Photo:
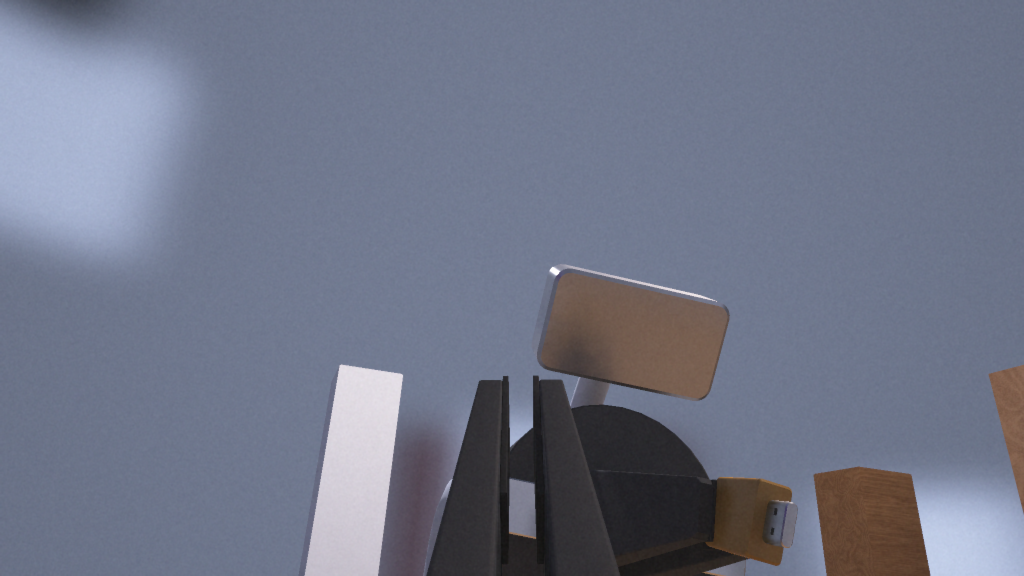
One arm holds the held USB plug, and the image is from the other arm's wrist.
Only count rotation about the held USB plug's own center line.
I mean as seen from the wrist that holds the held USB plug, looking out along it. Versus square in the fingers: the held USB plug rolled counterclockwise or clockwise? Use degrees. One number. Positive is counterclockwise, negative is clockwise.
5
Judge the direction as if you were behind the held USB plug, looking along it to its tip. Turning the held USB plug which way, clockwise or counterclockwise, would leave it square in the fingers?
clockwise
